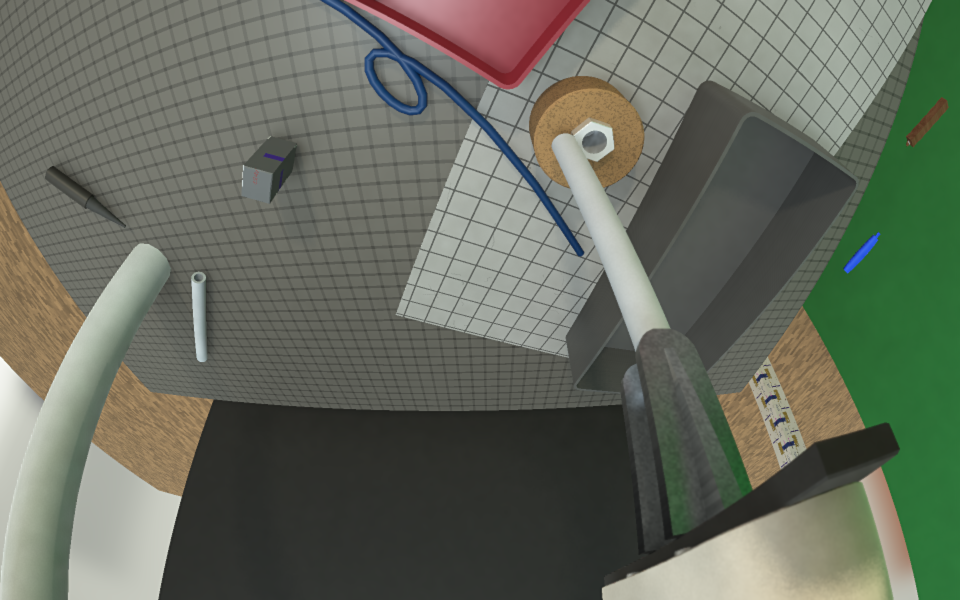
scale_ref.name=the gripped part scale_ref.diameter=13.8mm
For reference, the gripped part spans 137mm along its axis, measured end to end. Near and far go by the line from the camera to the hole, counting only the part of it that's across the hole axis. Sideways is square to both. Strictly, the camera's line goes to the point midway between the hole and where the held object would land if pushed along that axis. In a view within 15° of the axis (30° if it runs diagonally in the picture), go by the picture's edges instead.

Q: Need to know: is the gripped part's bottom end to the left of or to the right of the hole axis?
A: Left

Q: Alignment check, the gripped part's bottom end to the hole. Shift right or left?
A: Right

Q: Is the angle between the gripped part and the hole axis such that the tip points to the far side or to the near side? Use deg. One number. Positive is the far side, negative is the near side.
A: -8

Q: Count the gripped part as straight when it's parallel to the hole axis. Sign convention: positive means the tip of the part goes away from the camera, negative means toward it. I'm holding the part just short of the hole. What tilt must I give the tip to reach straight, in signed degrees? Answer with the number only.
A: 8

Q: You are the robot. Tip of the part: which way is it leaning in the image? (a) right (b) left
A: b

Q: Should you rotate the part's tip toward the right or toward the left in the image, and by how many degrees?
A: Toward the right, 2°
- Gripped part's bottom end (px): (564, 144)
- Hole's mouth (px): (594, 142)
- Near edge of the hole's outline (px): (589, 131)
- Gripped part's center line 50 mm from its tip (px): (592, 201)
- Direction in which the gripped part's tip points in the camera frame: [-0.11, -0.77, 0.63]
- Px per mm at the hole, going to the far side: 1.6
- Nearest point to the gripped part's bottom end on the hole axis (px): (596, 145)
